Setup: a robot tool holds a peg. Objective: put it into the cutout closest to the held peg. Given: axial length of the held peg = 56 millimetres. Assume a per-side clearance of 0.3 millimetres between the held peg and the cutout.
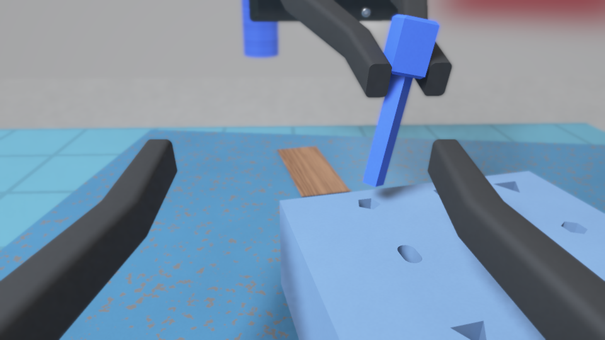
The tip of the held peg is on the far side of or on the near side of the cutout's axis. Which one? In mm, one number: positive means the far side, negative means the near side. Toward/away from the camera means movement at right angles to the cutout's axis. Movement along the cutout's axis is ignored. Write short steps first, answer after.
Bottom at (372, 182), cutout at (368, 203)
Gap along the axis ≈ 8.0 mm
Pushed straight in, it lands at (370, 202)
Its miss has a component of 1.8 px to the far side
Scale that way ≈ 1.32 px/mm
Offset = 1.8 / 1.32 = 1.4 mm
Final answer: 1.4
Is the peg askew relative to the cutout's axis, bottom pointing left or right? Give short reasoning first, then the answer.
Bottom at (372, 182)
50 mm back along its center line: (410, 38)
If it were straight, that would be at (384, 36)
The difference has a component of 27.1 px right
At about 3.27 px/mm, that's 27.1 / 3.27 = 8.3 mm
Its rear end leans asin(8.3 / 50) = 10° that way, so its bottom points left
Final answer: left
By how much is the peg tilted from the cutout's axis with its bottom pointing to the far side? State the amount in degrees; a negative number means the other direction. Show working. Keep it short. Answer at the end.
If it were straight, the peg would be seen about 64° from end-on
It's seen about 70° from end-on
Its rear end leans 70 - 64 = 6° to the far side, so its bottom points to the near side
Final answer: -6
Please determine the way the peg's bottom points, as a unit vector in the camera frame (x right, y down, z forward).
[-0.19, 0.92, 0.35]
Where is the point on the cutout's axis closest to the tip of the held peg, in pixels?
(370, 183)
